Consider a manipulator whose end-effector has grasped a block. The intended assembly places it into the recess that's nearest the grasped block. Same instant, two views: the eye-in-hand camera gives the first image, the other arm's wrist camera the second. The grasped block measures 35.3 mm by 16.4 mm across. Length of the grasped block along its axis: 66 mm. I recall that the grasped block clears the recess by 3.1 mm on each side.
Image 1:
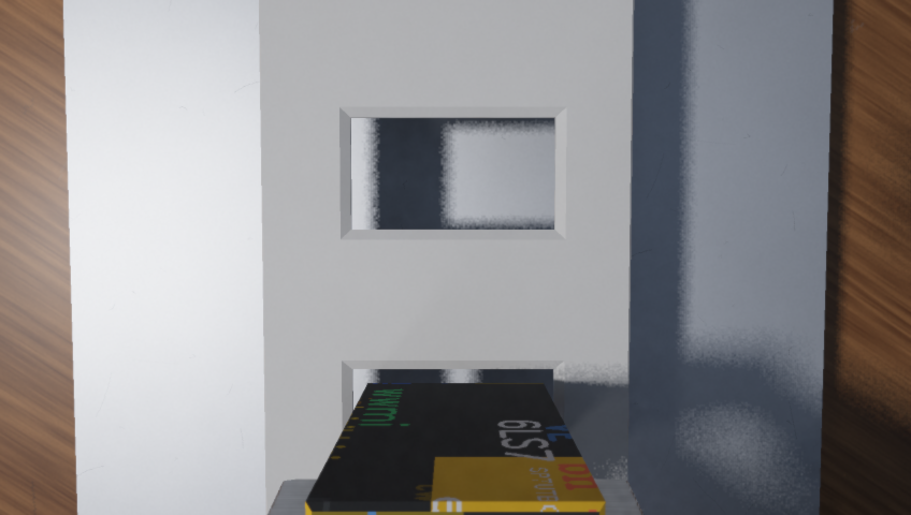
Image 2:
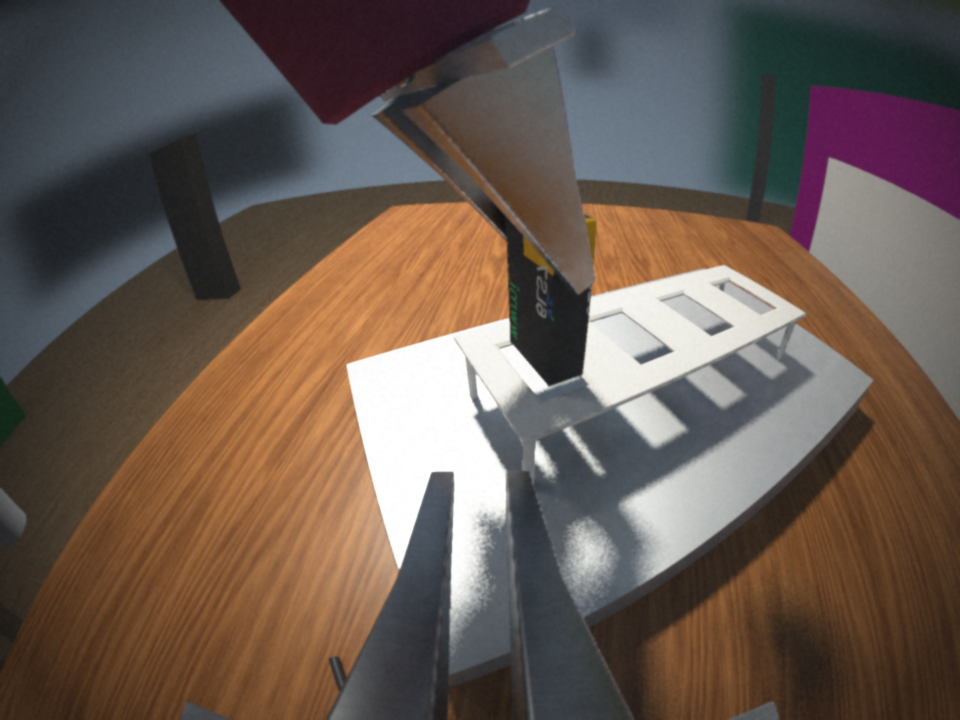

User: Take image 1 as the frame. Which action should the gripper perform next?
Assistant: It's lined up and straight, so slide it straight in.
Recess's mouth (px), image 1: (453, 424)
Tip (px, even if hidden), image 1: (455, 422)
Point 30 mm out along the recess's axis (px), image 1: (452, 473)
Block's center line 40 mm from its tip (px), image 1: (455, 493)
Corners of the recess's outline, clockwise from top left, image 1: (351, 370), (554, 370), (554, 479), (352, 479)
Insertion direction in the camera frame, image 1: [0.00, -0.06, 1.00]
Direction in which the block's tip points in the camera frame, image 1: [0.00, -0.05, 1.00]
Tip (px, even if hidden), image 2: (544, 359)
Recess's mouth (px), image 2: (541, 362)
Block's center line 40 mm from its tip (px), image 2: (546, 274)
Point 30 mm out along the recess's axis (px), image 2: (543, 302)
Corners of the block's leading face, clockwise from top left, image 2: (512, 343), (540, 335), (579, 375), (549, 386)
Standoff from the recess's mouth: 2.1 mm
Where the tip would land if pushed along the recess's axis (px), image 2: (544, 362)
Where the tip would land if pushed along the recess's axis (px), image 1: (455, 419)

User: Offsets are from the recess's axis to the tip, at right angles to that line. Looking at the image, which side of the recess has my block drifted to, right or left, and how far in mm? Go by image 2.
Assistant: Right, 1.2 mm
